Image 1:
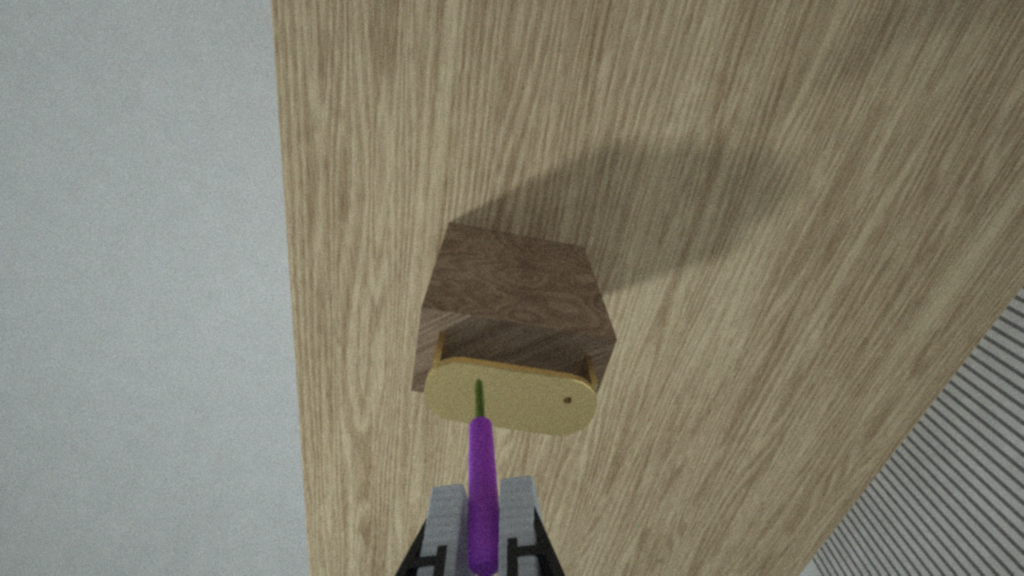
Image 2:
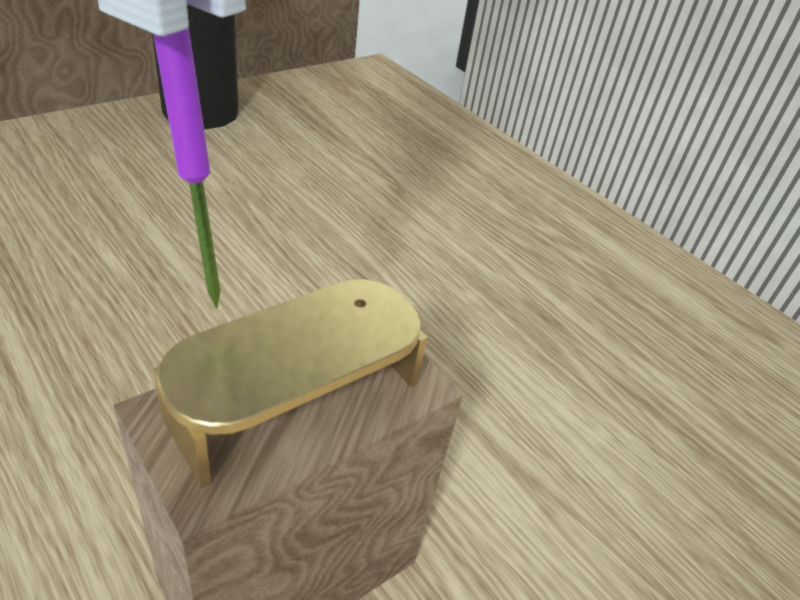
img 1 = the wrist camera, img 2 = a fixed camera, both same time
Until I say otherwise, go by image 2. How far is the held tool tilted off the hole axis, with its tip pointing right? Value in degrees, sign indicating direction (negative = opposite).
6
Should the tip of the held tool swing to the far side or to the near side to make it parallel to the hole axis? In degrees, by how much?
far side, 14°
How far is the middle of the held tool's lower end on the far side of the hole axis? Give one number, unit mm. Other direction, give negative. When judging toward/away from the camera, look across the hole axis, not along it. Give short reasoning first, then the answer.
Image 2: tip at (216, 308), hole at (360, 303)
Image 1: tip at (478, 379), hole at (567, 400)
Let g be the gap along the axis, d the offset away from image 2's camera, and s the offset to the right in image 2
s ≈ -42.9 mm
In image 2 it looks -6.0 mm out along the axis: 0.74 g + 0.66 d + 0.09 s = -6.0
In image 1 it looks -14.0 mm out along the axis: 0.67 g - 0.46 d + 0.58 s = -14.0
Solving: g = 7.9 mm, d = -12.1 mm
=> -12.1
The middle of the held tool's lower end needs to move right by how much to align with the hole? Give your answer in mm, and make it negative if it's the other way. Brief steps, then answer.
Tip at (216, 308), hole at (360, 303)
Gap along the axis ≈ 8.0 mm
Pushed straight in, it lands at (218, 327)
Its miss has a component of 141.0 px left
Scale that way ≈ 3.28 px/mm
Offset = 141.0 / 3.28 = 43.0 mm
=> 43.0
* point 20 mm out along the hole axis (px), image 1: (572, 432)
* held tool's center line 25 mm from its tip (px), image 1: (479, 406)
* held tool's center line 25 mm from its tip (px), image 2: (203, 227)
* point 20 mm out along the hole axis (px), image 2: (365, 254)
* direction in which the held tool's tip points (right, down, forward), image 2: [0.01, 0.88, 0.47]
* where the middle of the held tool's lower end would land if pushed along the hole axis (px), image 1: (479, 367)
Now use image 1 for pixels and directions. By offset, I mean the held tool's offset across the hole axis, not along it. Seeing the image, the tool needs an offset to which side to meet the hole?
The right
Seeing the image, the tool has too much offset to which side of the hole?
The left
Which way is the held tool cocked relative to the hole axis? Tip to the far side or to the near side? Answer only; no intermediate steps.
far side
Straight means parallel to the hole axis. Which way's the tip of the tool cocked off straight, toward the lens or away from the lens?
Away
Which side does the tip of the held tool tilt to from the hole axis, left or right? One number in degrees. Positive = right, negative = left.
-5
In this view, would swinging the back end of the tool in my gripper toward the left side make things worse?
No
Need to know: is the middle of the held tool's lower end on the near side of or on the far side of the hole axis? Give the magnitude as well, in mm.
near side, 21.2 mm
